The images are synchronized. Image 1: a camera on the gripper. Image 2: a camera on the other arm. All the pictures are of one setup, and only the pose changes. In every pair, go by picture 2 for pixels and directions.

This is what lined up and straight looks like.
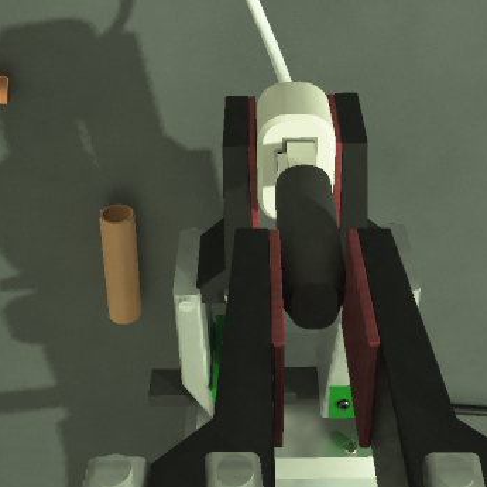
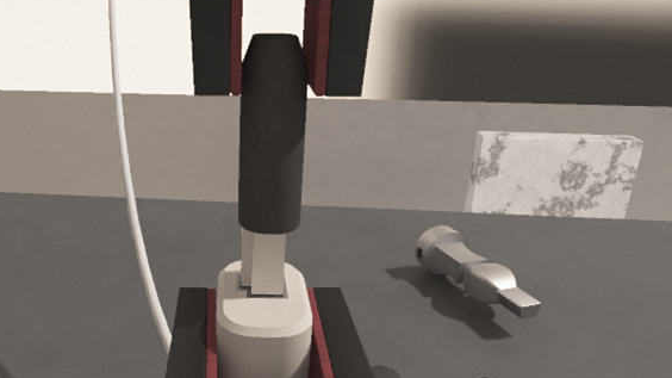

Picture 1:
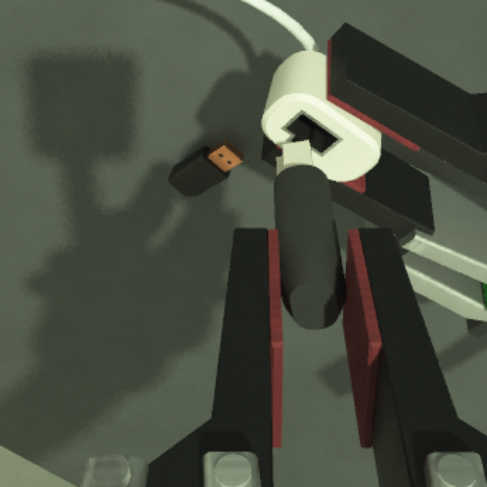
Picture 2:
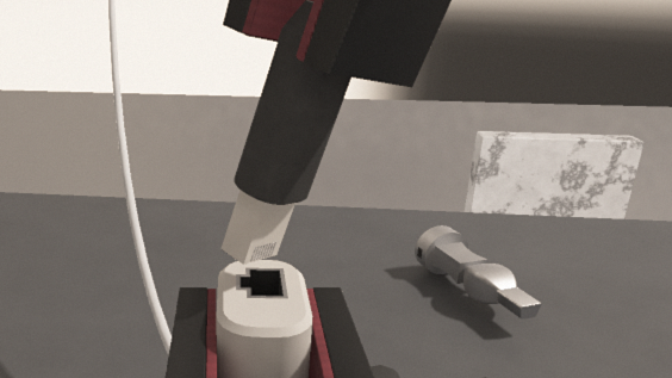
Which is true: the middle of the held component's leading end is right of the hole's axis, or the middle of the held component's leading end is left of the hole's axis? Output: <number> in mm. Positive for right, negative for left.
-3.9
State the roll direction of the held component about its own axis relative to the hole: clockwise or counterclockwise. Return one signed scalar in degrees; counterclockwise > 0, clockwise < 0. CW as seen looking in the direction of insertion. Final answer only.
-42
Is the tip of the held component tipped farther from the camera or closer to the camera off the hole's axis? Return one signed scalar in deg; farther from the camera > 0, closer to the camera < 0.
0
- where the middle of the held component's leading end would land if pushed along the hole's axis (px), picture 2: (248, 282)
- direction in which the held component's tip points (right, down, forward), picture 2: [-0.27, 0.89, 0.36]
